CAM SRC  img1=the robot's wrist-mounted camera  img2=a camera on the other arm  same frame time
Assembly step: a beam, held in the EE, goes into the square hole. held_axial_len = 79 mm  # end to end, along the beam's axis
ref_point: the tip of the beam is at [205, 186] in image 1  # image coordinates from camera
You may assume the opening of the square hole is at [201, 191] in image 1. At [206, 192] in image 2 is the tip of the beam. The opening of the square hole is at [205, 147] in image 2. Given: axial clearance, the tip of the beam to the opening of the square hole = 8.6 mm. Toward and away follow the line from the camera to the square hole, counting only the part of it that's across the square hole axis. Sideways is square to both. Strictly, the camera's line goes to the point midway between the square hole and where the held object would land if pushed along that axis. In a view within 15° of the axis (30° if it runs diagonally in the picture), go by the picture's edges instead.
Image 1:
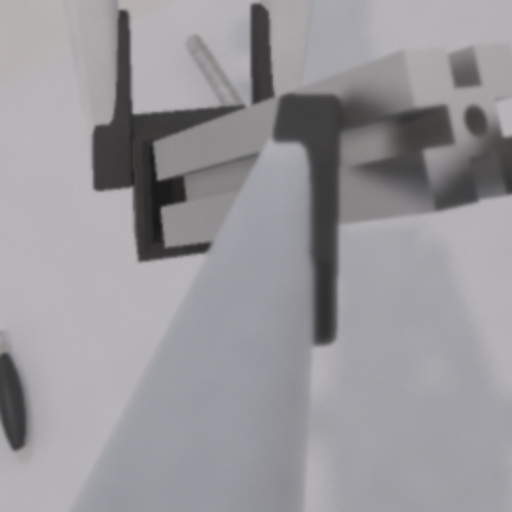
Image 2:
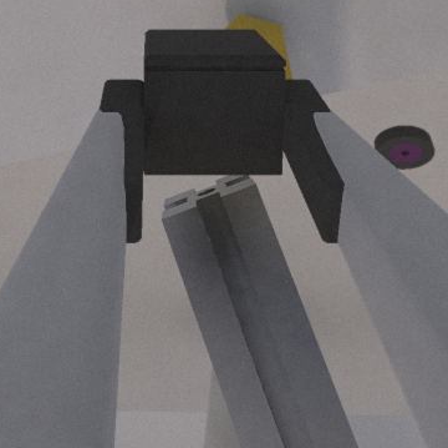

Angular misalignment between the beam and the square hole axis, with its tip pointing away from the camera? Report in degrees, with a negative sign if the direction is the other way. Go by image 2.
17
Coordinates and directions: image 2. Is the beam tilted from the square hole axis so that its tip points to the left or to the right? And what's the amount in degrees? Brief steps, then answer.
Tip at [206, 192]
30 mm back along its center line: [259, 336]
If it were straight, that would be at [204, 318]
The difference has a component of 53.5 px to the right
At about 4.72 px/mm, that's 53.5 / 4.72 = 11.3 mm
Its tail end leans asin(11.3 / 30) = 22° that way, so its tip points to the left
Answer: 22° left
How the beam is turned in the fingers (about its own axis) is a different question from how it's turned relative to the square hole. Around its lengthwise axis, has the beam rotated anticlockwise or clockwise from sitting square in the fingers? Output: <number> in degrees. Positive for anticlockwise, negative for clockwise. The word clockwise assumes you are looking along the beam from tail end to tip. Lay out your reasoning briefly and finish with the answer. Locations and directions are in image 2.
Across its tip, its midline runs from [163, 208] to [249, 175]
Square in the fingers, that would run from [163, 210] to [247, 174]
So it's rolled about 13° anticlockwise
Answer: 13
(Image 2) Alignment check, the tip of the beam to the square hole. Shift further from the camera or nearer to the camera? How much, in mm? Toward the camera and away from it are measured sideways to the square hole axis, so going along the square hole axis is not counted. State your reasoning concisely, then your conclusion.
Image 2: tip at [206, 192], square hole at [205, 147]
Image 1: tip at [205, 186], square hole at [201, 191]
Let g be the gap along the axis, d the offset away from image 2's camera, and s the offset to the right in image 2
s ≈ 0.3 mm
In image 2 it looks 9.2 mm out along the axis: 0.92 g - 0.39 d = 9.2
In image 1 it looks -0.5 mm out along the axis: 0.29 g + 0.92 d + 0.25 s = -0.5
Solving: g = 8.6 mm, d = -3.3 mm
Answer: 3.3 mm further
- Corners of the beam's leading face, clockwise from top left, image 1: [153, 142], [241, 131], [255, 228], [165, 247]
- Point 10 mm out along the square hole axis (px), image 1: [207, 204]
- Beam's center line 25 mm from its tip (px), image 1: [268, 171]
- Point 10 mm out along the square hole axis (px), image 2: [205, 190]
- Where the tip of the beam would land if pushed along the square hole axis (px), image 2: [207, 154]
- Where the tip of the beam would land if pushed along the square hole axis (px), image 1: [200, 175]
